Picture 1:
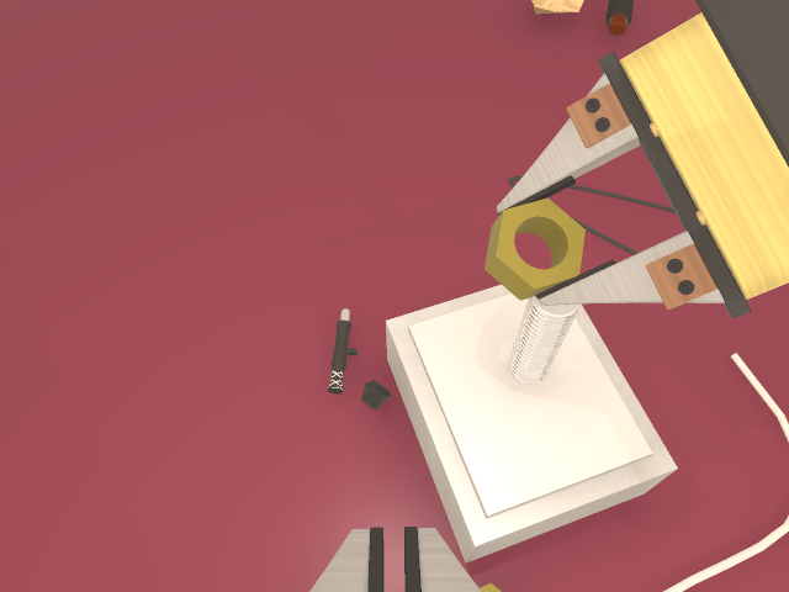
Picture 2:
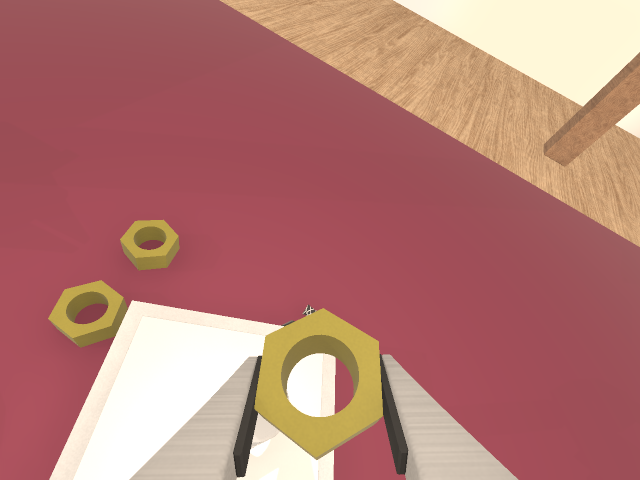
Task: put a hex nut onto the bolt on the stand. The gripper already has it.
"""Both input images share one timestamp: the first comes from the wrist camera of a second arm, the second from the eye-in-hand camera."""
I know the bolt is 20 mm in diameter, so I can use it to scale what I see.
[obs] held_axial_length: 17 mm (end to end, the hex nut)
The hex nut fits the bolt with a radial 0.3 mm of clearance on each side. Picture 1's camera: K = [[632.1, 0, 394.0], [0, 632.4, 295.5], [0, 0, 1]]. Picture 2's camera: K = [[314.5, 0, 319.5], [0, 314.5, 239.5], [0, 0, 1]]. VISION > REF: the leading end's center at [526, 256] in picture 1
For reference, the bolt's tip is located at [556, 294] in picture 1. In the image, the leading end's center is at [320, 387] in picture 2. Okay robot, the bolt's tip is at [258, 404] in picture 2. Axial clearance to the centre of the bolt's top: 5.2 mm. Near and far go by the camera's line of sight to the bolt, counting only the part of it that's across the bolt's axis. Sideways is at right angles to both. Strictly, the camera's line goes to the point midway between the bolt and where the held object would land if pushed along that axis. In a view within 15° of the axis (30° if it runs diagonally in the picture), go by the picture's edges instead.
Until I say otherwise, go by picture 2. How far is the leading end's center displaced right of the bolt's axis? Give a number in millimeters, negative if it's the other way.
18

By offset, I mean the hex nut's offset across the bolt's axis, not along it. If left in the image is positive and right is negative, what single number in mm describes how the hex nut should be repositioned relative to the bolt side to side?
+18 mm

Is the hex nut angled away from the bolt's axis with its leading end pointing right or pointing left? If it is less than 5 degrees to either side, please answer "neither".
right

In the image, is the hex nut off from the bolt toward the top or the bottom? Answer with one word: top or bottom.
top

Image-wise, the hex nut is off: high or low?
High
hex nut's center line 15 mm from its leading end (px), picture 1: [539, 244]
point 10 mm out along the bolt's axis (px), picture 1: [562, 281]
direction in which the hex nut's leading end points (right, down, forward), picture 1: [-0.12, 0.25, 0.96]
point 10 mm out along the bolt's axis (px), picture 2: [264, 397]
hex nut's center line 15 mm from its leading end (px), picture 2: [320, 374]
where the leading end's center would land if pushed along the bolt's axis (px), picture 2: [315, 390]
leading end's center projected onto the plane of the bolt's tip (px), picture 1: [524, 264]
